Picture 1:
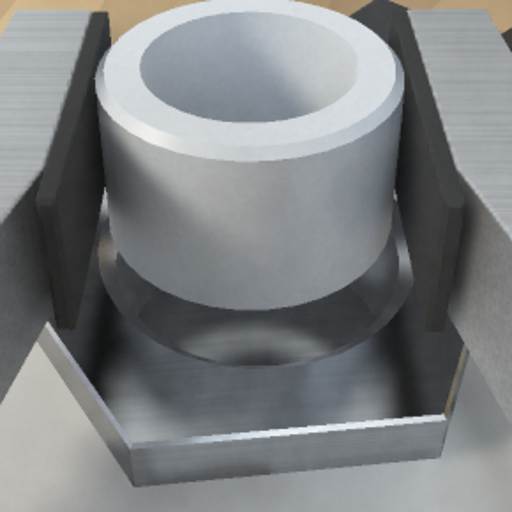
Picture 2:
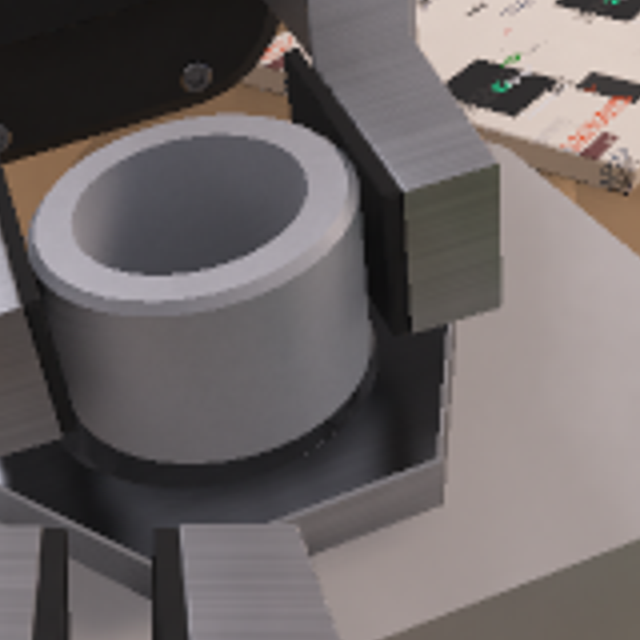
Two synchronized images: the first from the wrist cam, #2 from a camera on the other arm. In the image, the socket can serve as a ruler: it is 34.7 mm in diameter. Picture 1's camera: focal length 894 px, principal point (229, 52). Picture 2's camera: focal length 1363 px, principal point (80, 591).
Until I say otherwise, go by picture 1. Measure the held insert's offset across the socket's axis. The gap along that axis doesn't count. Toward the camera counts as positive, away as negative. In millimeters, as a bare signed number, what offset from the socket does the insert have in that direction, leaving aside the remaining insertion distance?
-2

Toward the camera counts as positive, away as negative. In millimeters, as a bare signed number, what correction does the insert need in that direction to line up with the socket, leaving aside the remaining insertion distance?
2

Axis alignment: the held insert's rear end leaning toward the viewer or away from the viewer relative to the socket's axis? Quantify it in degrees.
2.0° away

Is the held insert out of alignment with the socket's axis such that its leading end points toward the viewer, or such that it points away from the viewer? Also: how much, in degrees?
2.0° toward

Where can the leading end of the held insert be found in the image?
(249, 206)

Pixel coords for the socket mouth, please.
(257, 238)

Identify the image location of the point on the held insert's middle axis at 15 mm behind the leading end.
(249, 103)

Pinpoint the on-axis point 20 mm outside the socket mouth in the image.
(257, 104)

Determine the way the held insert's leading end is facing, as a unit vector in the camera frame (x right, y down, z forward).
[0.01, 0.87, 0.49]

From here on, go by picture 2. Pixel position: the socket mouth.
(208, 372)

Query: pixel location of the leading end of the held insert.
(215, 357)

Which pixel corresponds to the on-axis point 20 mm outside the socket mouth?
(178, 223)

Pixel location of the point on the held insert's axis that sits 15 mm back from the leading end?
(195, 246)

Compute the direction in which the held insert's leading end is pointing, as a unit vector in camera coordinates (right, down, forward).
[0.21, 0.65, 0.73]

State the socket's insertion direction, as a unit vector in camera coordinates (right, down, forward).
[0.22, 0.67, 0.71]

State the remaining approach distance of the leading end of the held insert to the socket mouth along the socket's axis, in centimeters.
0.3 cm

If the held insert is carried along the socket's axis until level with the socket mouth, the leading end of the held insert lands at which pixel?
(220, 380)

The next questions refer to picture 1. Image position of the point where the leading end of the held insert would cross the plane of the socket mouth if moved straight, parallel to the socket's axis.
(249, 226)

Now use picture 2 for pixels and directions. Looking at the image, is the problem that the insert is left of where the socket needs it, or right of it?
It's right of it.

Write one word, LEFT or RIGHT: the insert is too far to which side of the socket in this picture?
RIGHT
